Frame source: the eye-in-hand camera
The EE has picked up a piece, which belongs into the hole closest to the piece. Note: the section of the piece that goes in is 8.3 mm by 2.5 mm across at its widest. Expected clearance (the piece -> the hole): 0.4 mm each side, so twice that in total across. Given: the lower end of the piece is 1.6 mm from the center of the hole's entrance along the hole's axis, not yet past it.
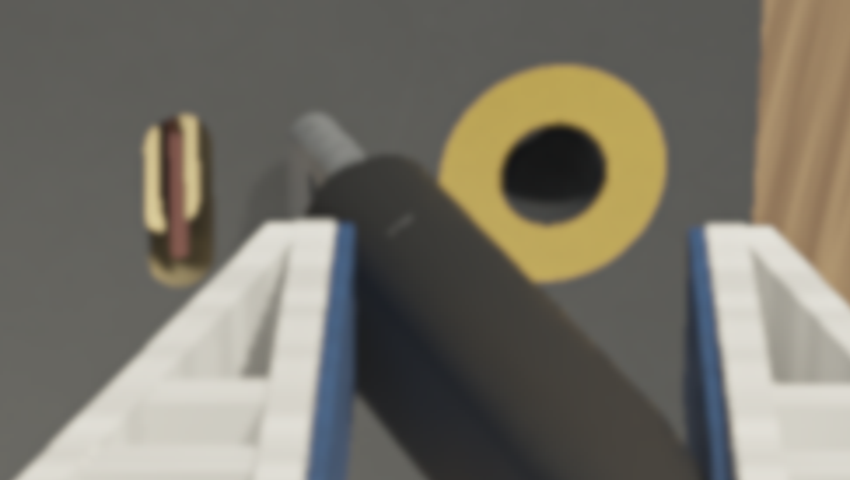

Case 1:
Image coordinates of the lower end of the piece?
x=309, y=186

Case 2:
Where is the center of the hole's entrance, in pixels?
x=180, y=201

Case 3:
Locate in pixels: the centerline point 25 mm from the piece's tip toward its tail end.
x=534, y=441

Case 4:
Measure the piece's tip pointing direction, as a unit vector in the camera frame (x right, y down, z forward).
[-0.46, -0.39, 0.80]

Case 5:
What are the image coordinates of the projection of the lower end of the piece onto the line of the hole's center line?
x=184, y=214

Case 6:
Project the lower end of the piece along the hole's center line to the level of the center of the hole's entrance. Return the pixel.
x=304, y=174

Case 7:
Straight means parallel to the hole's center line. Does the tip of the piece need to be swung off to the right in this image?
Yes.

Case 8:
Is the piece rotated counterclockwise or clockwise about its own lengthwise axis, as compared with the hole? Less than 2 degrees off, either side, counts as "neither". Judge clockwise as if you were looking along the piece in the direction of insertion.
neither

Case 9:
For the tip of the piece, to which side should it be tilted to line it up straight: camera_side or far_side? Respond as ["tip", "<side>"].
["tip", "far_side"]

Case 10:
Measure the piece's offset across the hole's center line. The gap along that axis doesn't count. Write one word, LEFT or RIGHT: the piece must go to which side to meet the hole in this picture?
LEFT

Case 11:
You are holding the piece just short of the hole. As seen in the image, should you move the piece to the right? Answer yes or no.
No

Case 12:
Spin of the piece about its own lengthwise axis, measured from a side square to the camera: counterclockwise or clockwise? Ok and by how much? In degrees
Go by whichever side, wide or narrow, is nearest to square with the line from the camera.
clockwise, 36 degrees
